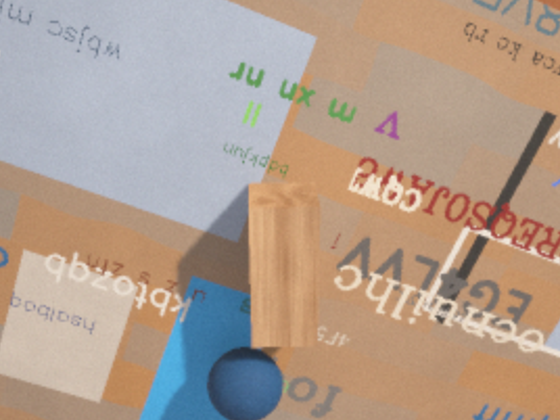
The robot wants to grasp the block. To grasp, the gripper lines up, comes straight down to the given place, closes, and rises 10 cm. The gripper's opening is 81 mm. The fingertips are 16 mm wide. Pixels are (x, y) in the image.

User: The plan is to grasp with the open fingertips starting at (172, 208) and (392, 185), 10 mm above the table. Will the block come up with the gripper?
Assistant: Yes.
